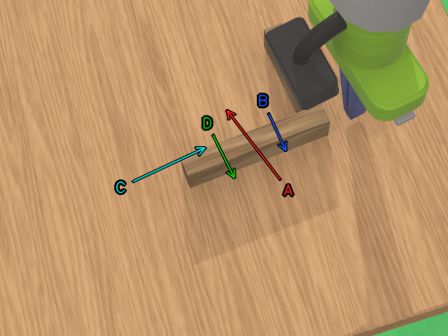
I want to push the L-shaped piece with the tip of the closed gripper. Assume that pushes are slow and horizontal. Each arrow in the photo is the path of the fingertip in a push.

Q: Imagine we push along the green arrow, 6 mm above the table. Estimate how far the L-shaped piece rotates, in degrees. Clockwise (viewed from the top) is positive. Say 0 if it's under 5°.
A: -23
